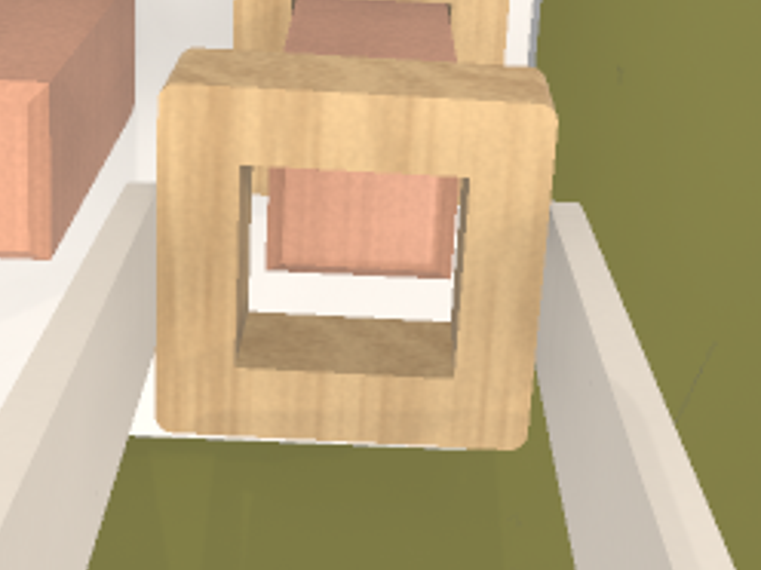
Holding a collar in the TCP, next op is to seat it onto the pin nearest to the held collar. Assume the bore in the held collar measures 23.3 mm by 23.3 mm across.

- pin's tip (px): (363, 196)
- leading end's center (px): (354, 224)
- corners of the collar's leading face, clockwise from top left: (178, 45), (547, 66), (517, 389), (174, 371)
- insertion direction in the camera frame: [-0.02, -0.25, 0.97]
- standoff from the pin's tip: 3.0 mm
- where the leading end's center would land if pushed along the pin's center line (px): (355, 213)
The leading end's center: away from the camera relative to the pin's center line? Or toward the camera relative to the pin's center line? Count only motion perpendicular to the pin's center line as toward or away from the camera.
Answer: away
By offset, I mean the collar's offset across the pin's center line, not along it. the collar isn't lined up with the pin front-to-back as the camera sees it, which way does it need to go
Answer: forward, toward the camera
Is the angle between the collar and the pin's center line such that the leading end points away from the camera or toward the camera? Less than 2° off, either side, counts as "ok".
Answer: ok
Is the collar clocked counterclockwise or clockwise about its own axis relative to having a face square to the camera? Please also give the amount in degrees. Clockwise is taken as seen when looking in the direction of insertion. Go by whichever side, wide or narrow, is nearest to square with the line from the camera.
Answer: 2° counterclockwise
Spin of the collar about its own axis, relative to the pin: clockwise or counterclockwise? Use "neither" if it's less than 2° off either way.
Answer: neither
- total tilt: 2°
